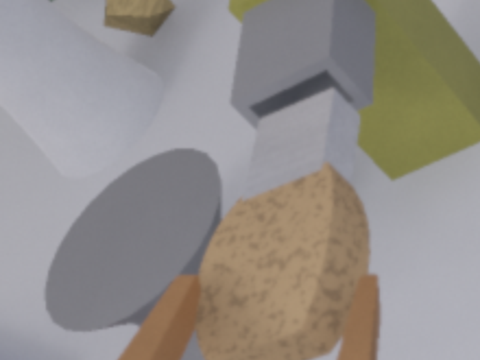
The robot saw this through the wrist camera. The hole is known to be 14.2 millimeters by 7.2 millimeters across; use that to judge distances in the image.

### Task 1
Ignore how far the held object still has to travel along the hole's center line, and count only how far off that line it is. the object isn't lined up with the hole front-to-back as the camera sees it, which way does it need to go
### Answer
back, away from the camera
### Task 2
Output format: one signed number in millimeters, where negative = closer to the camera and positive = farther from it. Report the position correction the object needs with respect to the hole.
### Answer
3.7
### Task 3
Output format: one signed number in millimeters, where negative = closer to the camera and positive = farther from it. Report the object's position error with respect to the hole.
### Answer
-3.7
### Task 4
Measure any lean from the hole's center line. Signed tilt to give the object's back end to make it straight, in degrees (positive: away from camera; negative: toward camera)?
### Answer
-3°
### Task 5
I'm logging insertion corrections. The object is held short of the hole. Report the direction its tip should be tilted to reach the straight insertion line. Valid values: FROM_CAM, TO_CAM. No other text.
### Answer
FROM_CAM
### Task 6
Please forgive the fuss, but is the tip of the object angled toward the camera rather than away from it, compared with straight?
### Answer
Yes
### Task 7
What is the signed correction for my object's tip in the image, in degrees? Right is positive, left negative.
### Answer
-3°
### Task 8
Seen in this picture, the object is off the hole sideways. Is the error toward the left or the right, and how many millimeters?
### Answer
Toward the right, 1.4 mm
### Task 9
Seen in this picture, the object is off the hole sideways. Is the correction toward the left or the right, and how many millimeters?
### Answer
Toward the left, 1.4 mm
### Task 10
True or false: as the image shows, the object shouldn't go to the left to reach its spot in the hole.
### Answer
False
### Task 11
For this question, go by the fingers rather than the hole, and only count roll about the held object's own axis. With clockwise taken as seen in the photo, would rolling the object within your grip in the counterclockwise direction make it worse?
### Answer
Yes
